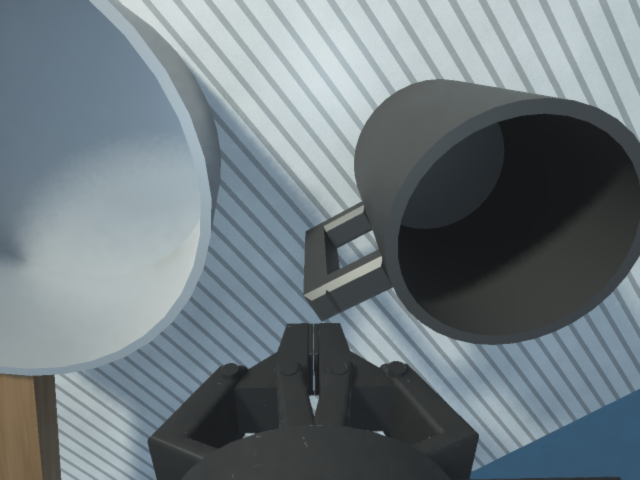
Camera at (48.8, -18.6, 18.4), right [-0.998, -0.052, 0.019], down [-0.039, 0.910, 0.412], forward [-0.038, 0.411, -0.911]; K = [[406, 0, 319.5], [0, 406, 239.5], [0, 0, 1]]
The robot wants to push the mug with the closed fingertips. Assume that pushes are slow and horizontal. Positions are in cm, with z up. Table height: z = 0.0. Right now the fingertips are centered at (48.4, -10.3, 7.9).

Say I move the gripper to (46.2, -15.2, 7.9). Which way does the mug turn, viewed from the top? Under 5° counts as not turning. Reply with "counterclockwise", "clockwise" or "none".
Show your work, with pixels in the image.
The push goes from (313, 343) to (402, 201).
In the image, it goes mostly up.
The center of mass is at (441, 193). Projected to the push's height, it's at (484, 237).
The push's line passes left of the center of mass.
Pushing up, left of the center of mass, turns it clockwise.
Answer: clockwise

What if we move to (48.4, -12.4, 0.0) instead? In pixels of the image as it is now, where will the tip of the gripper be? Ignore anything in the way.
(314, 201)

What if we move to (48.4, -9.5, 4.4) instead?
(312, 303)

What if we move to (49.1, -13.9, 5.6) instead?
(296, 211)

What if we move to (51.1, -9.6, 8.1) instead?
(226, 362)

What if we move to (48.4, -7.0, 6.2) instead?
(309, 382)

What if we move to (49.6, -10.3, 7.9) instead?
(274, 342)

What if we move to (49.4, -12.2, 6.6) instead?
(286, 270)
